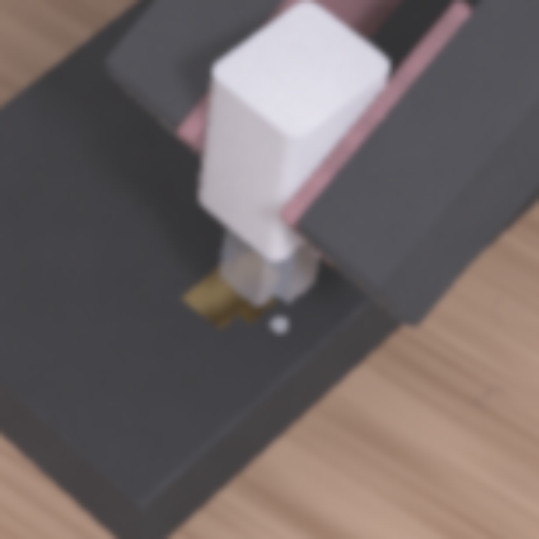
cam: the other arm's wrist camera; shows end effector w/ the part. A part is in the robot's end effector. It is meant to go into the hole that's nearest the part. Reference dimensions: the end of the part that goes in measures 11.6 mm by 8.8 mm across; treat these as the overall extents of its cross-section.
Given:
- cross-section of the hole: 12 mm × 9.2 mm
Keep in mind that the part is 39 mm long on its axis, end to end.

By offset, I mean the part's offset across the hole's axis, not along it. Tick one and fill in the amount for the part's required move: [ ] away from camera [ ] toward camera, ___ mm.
Away from camera, 3 mm

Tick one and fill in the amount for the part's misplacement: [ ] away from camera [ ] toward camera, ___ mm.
Toward camera, 3 mm

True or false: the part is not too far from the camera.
True

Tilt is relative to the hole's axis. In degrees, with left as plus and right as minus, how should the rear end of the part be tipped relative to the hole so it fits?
+2.6°

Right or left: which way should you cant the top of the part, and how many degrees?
Left, 2.6 degrees

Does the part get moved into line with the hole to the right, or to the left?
left

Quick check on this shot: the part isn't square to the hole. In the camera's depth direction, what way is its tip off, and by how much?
Toward the camera, 2.8°

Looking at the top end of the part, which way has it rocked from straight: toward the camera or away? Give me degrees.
Away from the camera, 2.8°
